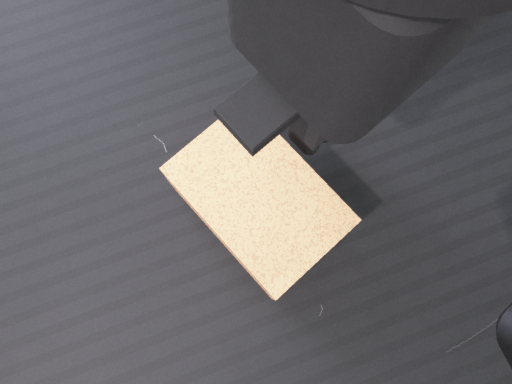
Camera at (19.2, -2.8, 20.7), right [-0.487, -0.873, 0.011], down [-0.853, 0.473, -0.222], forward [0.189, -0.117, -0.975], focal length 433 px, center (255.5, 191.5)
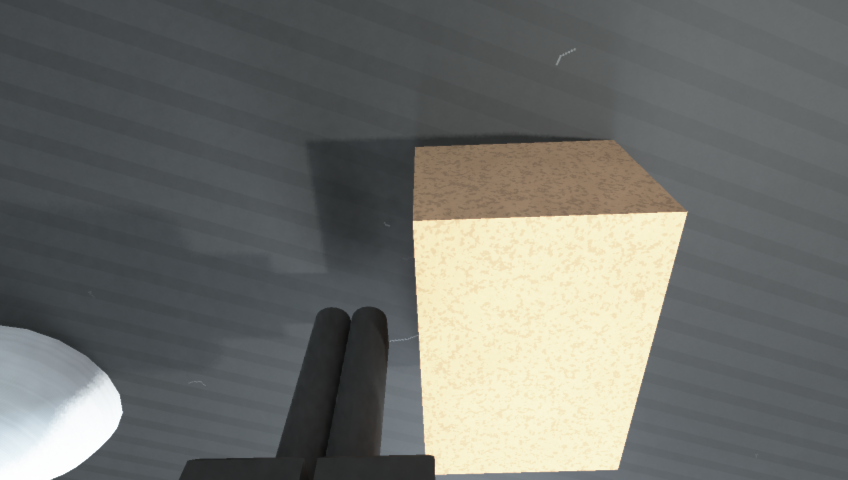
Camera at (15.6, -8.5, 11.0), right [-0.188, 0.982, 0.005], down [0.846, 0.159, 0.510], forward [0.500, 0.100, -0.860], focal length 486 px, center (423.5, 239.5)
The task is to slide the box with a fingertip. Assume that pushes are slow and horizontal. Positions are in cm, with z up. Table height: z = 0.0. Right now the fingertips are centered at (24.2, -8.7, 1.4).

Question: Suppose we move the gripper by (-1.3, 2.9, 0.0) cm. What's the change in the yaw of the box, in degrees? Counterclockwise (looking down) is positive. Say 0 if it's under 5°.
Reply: 0

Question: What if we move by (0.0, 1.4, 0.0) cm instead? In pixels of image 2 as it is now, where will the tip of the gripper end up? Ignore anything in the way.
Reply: (407, 340)

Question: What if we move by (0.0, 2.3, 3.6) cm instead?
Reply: (448, 473)

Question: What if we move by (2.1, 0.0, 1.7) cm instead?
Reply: (334, 444)

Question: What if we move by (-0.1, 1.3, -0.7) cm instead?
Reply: (405, 320)

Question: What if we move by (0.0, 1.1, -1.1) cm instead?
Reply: (396, 312)
